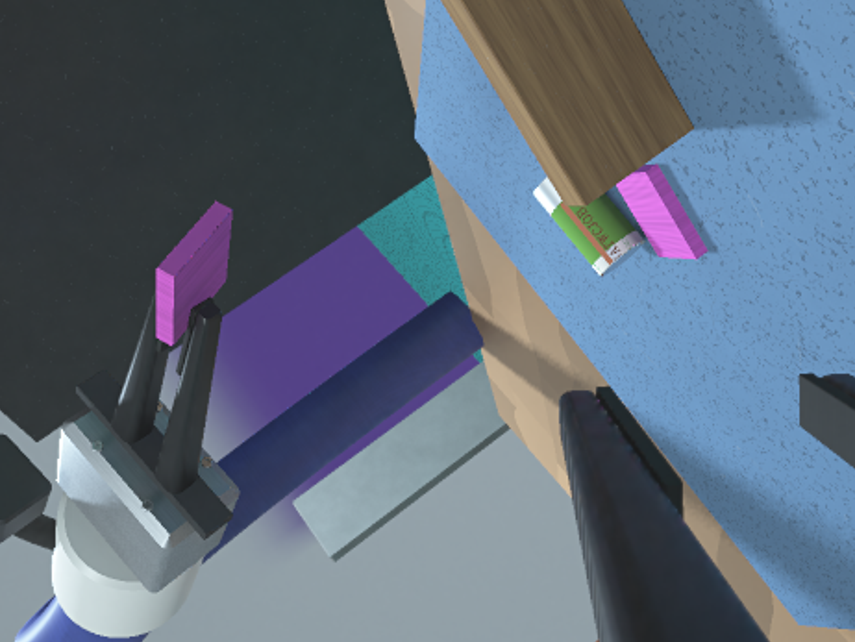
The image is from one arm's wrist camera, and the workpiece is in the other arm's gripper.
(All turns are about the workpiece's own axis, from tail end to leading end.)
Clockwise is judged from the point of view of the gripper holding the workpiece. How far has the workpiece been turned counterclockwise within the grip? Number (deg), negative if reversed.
-17

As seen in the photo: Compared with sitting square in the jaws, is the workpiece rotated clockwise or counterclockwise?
Counterclockwise

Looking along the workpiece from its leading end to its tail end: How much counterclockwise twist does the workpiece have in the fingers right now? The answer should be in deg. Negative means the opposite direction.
+17

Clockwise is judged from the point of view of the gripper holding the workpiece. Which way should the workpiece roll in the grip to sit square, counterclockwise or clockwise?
Counterclockwise
